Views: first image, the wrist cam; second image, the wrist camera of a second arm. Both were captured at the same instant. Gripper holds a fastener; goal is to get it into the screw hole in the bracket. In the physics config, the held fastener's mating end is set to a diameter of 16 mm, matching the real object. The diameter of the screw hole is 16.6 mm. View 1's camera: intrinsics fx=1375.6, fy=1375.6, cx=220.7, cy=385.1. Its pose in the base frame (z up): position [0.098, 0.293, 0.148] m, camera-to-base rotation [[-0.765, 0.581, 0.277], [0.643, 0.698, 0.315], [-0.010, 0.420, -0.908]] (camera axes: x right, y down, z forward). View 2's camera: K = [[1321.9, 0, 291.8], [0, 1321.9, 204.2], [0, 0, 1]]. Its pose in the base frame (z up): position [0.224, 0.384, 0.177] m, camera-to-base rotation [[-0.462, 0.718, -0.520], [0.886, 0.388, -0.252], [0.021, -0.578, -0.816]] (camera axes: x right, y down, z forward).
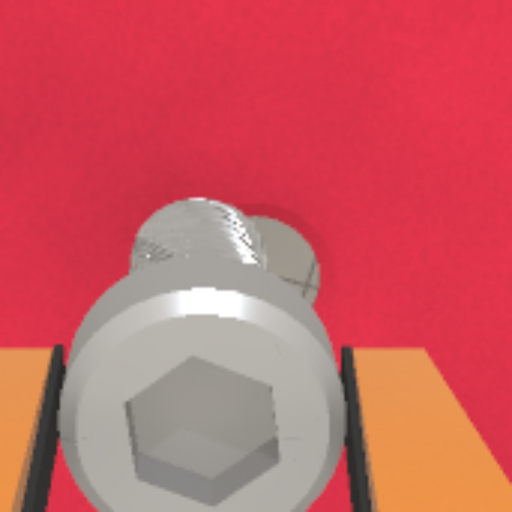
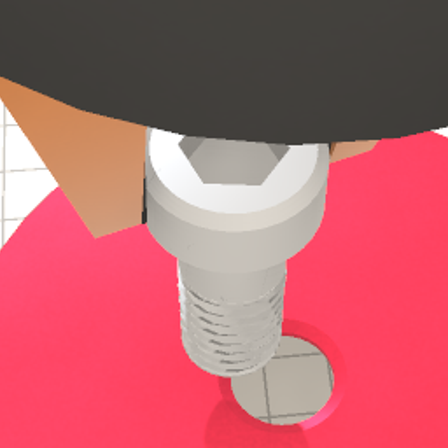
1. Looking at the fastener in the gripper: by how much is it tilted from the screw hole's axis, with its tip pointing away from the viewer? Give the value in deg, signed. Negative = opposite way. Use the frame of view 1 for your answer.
1
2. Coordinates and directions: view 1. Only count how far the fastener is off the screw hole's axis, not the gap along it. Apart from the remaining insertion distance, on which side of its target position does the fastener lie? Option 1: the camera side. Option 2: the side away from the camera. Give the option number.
1
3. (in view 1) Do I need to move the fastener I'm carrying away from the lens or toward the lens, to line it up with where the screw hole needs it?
I need to move it away from the lens.
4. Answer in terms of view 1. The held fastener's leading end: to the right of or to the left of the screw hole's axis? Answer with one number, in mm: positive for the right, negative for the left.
-6.6
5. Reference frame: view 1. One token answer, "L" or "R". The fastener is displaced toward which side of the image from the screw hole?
L
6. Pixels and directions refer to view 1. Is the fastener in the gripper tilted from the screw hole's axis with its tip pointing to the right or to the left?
left
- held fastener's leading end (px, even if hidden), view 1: (197, 261)
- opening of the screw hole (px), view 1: (252, 284)
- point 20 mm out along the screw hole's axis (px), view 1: (254, 348)
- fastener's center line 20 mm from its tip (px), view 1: (199, 323)
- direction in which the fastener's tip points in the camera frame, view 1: [-0.03, -0.40, 0.92]
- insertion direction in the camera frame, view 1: [0.01, -0.42, 0.91]
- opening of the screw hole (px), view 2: (282, 374)
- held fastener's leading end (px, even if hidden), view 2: (231, 335)
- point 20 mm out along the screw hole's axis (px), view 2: (284, 309)
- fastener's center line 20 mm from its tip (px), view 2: (232, 262)
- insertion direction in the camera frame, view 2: [-0.02, 0.58, 0.82]
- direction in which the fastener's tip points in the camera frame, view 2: [-0.04, 0.61, 0.79]
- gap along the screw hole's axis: 7.6 mm
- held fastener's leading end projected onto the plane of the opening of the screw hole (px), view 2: (231, 359)
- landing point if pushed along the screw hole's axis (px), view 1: (199, 240)
